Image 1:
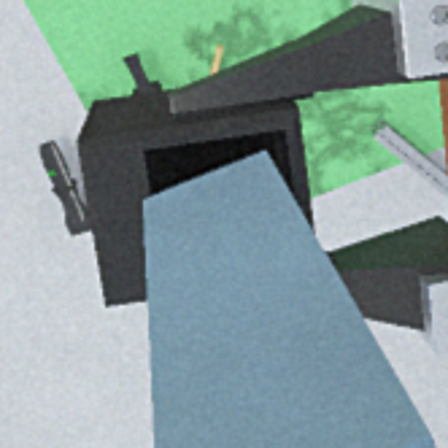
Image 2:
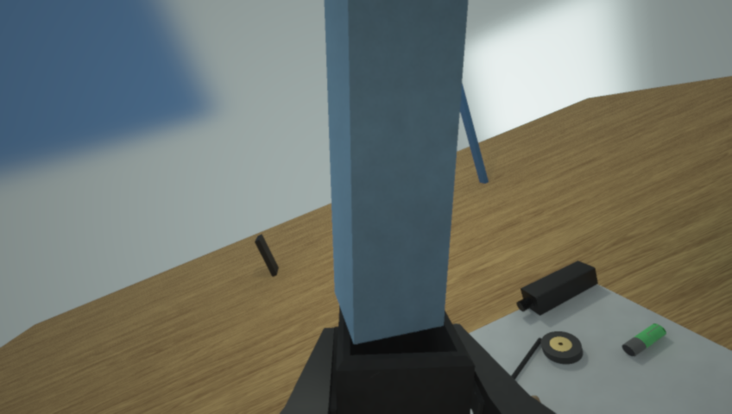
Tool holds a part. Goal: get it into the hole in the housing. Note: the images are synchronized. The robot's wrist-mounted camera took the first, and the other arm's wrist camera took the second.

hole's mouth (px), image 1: (224, 208)
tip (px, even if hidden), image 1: (227, 232)
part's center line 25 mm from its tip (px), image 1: (240, 273)
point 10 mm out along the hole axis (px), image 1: (227, 221)
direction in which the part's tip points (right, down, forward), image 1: [-0.09, -0.19, 0.98]
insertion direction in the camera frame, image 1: [-0.05, -0.19, 0.98]
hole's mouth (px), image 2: (396, 320)
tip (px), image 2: (384, 308)
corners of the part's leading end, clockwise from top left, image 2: (336, 294), (405, 283), (440, 326), (355, 344)
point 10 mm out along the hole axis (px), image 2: (396, 294)
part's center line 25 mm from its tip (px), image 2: (385, 239)
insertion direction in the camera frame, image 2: [0.00, 0.97, 0.24]
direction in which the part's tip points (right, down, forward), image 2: [0.00, 0.96, 0.27]
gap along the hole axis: 5 mm
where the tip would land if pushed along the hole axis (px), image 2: (384, 321)
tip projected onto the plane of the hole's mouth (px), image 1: (226, 225)

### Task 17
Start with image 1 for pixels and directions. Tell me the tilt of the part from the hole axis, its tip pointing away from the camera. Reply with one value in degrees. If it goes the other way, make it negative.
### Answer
-1

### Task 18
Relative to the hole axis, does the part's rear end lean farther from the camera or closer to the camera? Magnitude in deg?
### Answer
1° farther

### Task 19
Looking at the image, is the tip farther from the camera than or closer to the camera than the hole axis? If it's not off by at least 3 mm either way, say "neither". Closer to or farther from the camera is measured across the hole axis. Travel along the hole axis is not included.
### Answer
farther

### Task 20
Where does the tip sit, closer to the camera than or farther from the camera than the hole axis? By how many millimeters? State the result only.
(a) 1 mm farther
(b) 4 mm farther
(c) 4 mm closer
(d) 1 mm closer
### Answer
b

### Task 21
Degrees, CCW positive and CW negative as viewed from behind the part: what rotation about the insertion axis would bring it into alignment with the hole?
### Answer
-13°

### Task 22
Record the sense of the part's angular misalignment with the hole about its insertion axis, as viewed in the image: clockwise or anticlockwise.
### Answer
anticlockwise
